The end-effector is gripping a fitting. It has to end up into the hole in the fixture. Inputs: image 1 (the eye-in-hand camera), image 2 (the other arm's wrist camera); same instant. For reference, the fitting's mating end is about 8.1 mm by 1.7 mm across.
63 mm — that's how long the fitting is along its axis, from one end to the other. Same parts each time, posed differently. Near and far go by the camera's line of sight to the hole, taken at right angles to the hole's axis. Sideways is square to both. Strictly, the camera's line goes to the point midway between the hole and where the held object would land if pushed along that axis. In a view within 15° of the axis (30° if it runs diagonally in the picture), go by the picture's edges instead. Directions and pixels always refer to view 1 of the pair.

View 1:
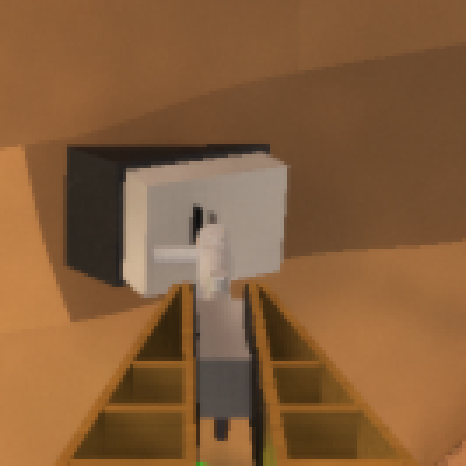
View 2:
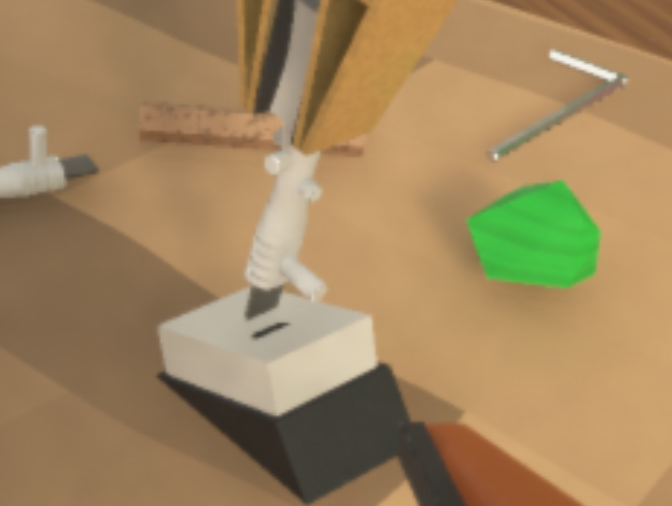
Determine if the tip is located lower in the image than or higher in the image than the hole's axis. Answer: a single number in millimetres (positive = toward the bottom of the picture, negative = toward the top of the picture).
-1.4
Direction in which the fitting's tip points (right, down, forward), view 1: [0.00, -0.35, 0.94]

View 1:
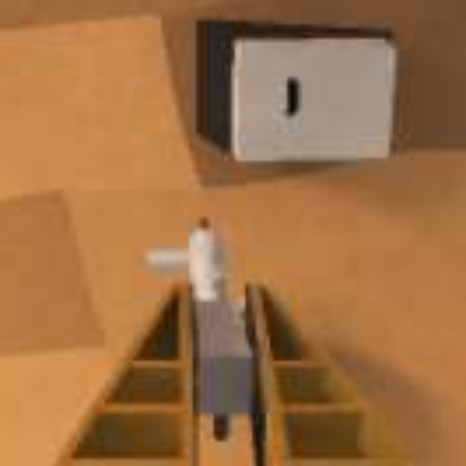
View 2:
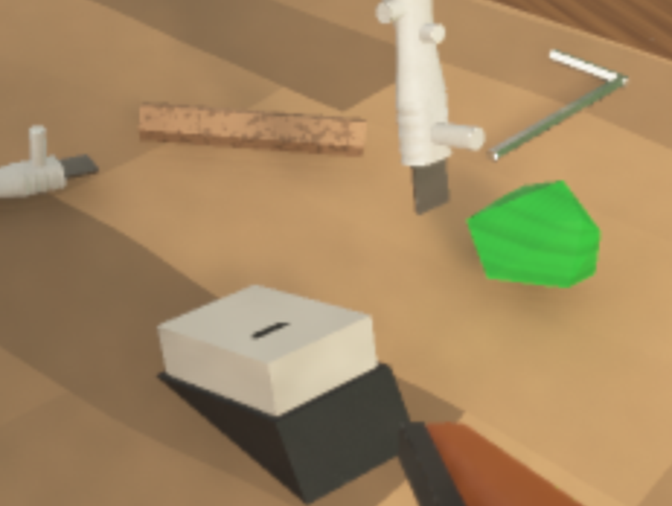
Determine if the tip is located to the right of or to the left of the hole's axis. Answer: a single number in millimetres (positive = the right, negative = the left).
-27.7
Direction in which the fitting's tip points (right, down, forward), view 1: [-0.03, -0.33, 0.94]
